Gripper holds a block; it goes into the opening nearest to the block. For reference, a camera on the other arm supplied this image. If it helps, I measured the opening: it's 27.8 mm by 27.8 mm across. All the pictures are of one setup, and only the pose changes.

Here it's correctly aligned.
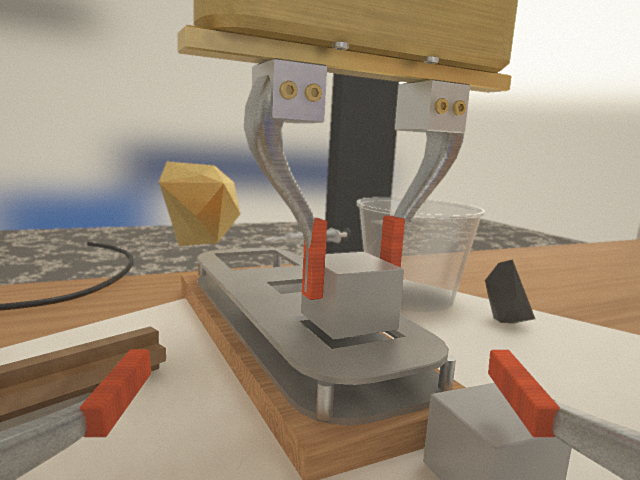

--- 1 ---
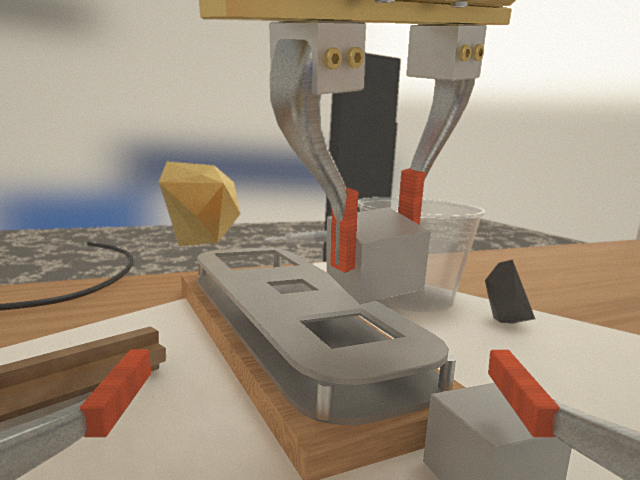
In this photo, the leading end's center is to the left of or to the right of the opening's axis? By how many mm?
8.4 mm right
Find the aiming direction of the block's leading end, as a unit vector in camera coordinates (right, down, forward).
[-0.01, 0.91, 0.42]

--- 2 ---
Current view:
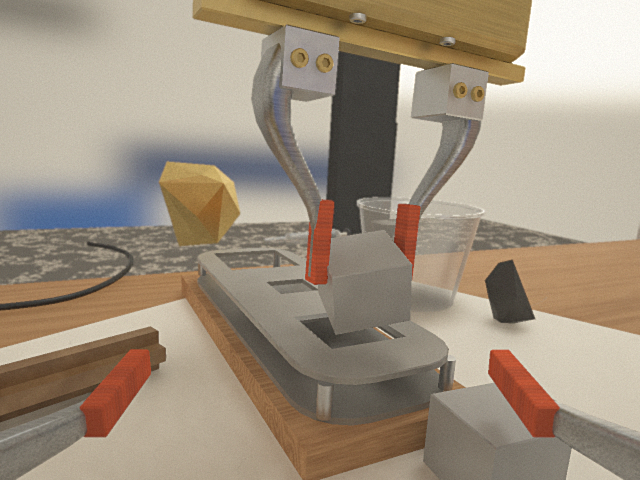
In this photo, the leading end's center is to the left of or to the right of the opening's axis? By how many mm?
4.7 mm right
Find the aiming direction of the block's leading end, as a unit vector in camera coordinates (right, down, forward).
[0.06, 0.88, 0.48]

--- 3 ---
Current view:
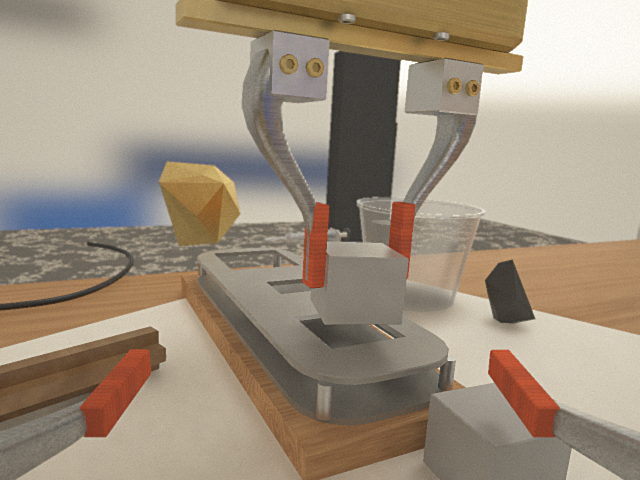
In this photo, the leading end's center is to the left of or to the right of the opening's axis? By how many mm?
1.6 mm right
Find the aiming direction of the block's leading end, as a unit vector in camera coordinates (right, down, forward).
[-0.07, 0.98, 0.19]

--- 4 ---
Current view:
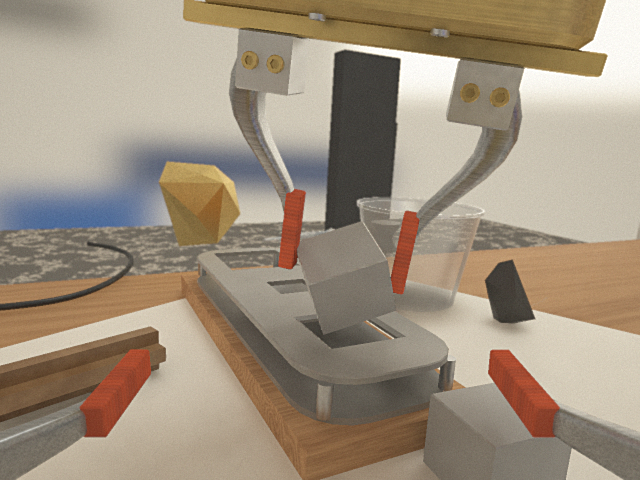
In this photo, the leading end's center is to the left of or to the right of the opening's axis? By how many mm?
0.0 mm
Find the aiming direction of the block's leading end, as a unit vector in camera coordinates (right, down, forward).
[0.22, 0.80, 0.56]
